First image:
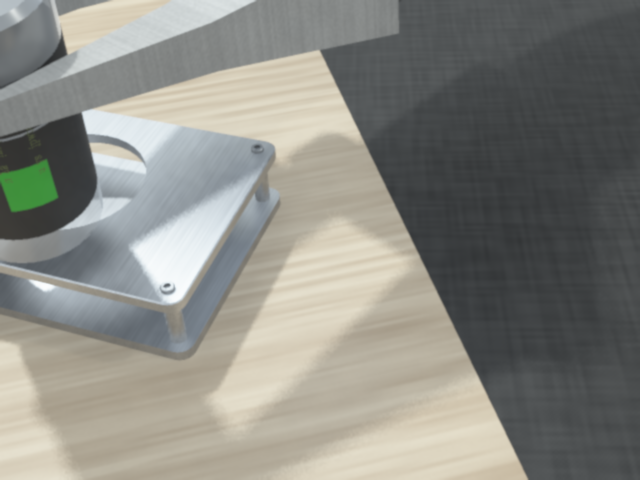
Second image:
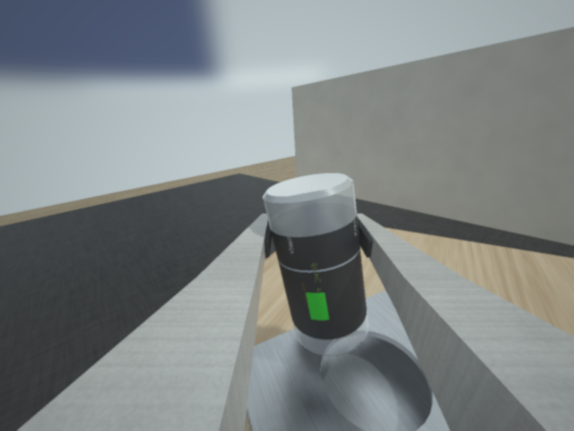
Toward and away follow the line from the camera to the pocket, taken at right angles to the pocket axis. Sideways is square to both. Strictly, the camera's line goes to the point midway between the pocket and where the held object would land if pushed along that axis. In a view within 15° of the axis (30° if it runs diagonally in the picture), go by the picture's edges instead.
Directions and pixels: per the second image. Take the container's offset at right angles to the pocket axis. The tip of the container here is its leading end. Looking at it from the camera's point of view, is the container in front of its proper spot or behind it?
behind
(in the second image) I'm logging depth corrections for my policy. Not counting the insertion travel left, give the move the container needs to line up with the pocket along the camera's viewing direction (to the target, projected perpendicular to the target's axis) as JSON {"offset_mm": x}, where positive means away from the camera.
{"offset_mm": -15}
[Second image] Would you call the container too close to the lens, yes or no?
No
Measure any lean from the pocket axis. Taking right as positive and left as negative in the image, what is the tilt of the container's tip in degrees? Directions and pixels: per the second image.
8°
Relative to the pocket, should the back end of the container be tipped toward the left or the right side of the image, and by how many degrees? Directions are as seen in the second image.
Toward the right side, 8 degrees
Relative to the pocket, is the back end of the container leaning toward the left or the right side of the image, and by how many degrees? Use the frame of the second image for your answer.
Toward the left side, 8 degrees
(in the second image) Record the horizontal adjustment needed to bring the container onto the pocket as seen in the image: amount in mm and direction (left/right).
21 mm right
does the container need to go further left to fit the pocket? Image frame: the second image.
no
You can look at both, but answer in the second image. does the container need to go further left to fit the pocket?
no
